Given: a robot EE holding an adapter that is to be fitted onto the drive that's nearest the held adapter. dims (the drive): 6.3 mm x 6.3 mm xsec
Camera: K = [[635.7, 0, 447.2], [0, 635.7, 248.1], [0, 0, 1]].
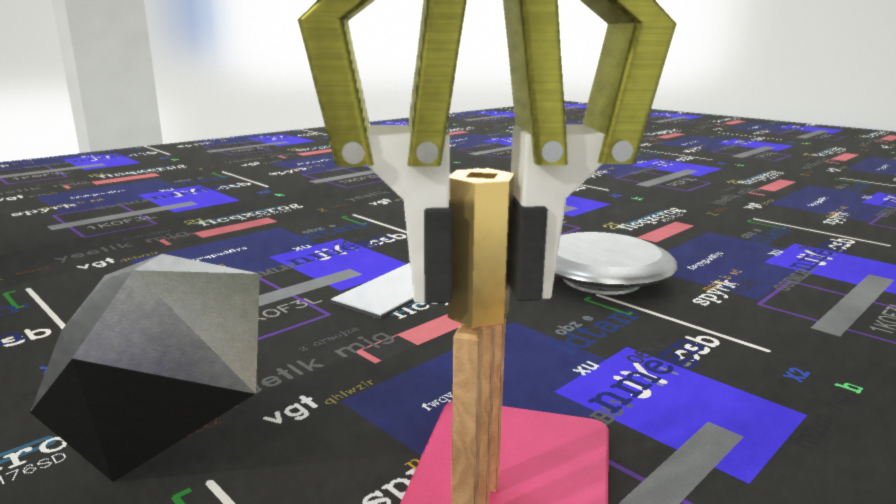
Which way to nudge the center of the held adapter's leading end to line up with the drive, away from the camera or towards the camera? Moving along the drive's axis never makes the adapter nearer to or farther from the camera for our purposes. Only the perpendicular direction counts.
towards
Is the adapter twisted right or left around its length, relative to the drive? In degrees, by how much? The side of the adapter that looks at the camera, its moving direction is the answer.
0.0°
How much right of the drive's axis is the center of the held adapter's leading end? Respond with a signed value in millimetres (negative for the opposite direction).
2.3
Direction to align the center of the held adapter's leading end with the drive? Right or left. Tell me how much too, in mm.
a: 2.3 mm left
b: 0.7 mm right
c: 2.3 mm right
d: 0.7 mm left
a
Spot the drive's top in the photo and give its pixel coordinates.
(468, 329)
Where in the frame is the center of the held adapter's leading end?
(478, 315)
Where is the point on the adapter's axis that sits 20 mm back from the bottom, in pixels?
(480, 236)
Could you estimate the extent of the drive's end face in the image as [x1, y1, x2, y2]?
[455, 324, 481, 335]
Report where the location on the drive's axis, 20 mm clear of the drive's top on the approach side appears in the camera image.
(470, 251)
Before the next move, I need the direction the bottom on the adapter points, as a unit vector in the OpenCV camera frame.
[-0.01, 0.95, 0.32]
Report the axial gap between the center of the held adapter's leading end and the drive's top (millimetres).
3.3
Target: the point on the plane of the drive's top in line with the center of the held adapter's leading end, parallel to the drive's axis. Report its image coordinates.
(478, 327)
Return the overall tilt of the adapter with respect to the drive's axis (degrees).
0.2
